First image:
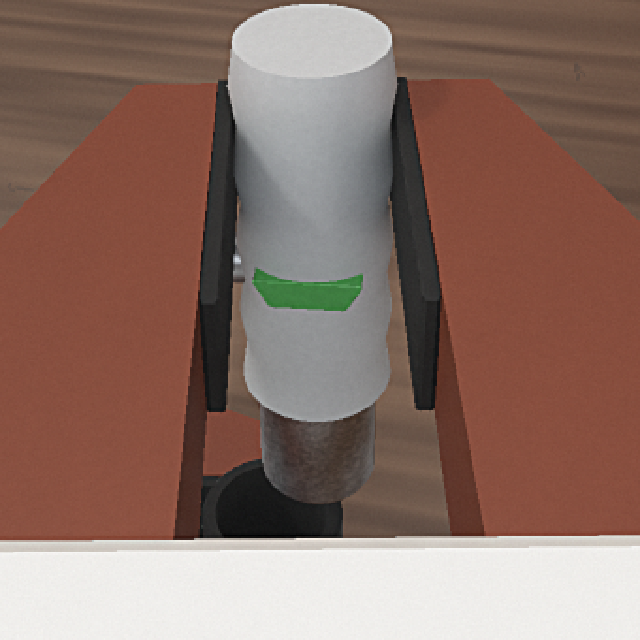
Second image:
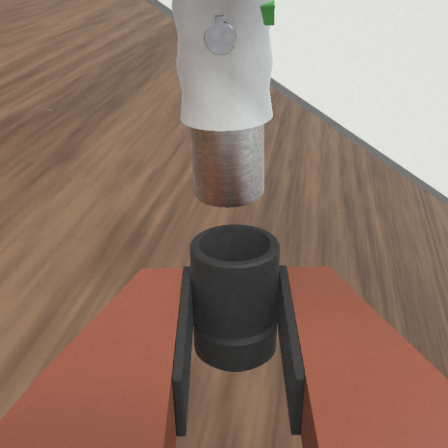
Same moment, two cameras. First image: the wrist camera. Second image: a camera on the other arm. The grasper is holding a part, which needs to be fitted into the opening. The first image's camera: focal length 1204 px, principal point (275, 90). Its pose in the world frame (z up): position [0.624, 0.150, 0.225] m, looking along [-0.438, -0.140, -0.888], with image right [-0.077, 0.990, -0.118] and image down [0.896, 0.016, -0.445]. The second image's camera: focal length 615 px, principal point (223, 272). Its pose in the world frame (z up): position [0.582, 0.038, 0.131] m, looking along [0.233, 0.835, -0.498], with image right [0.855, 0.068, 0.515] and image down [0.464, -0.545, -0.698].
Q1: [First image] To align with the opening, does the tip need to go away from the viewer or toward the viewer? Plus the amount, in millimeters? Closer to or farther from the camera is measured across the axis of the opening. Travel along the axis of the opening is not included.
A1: toward, 0.5 mm
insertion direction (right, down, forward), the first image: [0.02, 0.85, 0.53]
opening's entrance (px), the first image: (272, 510)

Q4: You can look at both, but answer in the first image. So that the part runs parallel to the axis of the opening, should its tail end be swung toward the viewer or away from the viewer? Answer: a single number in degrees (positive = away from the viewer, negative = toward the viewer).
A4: -1
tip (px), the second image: (229, 193)
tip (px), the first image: (318, 461)
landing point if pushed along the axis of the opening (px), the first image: (318, 506)
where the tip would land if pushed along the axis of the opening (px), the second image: (229, 230)
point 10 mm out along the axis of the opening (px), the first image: (269, 449)

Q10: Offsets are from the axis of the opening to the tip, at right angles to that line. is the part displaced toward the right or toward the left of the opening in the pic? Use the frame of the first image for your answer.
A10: toward the right

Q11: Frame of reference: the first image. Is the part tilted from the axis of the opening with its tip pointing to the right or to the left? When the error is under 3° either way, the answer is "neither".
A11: neither
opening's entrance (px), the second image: (234, 243)
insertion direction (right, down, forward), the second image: [0.01, 0.86, 0.52]
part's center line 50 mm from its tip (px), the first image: (312, 66)
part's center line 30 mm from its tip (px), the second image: (222, 12)
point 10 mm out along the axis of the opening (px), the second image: (234, 191)

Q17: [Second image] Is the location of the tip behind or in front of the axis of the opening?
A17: behind

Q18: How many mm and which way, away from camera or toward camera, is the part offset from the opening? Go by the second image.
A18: 5.2 mm away from the camera.
